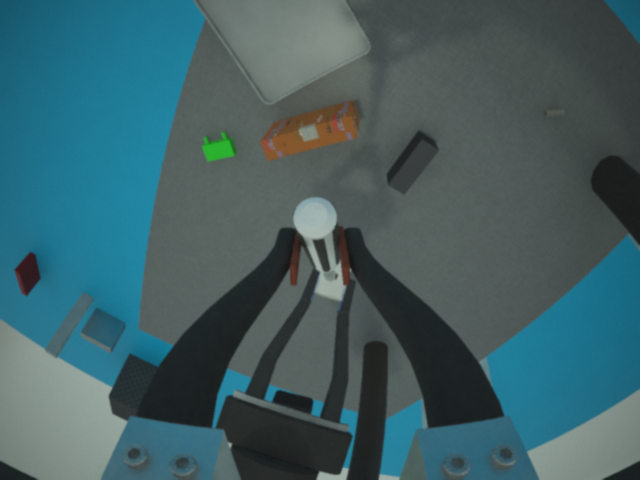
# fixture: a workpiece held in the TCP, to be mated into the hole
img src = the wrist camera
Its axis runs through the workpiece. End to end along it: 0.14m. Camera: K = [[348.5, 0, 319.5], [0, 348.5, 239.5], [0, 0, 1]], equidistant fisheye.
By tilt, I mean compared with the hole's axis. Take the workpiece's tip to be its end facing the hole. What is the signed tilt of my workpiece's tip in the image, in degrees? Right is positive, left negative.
5°
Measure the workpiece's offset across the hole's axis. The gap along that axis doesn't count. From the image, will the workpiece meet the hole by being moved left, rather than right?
No
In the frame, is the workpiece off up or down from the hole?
down
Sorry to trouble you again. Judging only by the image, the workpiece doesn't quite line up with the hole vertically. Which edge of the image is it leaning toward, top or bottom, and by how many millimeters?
Bottom, 4.8 mm
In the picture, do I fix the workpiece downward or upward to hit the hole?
Fix it upward in the picture.
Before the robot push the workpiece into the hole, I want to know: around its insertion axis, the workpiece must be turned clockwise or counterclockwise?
Clockwise
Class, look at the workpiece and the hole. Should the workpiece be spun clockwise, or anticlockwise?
clockwise
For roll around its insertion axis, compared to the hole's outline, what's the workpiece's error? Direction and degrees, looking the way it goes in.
Counterclockwise 17°
